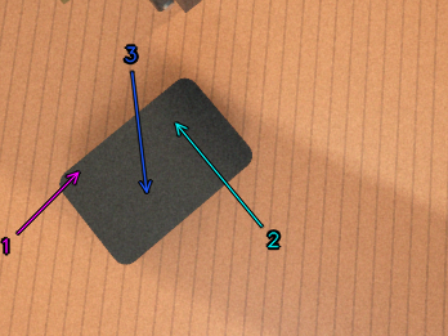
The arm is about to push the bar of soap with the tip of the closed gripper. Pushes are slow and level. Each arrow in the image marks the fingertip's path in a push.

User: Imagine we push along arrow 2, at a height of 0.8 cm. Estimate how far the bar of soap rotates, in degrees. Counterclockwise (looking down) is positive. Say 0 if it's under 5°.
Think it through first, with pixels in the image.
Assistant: The push goes from [261, 226] to [176, 123].
In the image, it goes mostly up.
The center of mass is at [158, 168].
The push's line passes right of the center of mass.
Pushing up, right of the center of mass, turns it counterclockwise.
Answer: 42
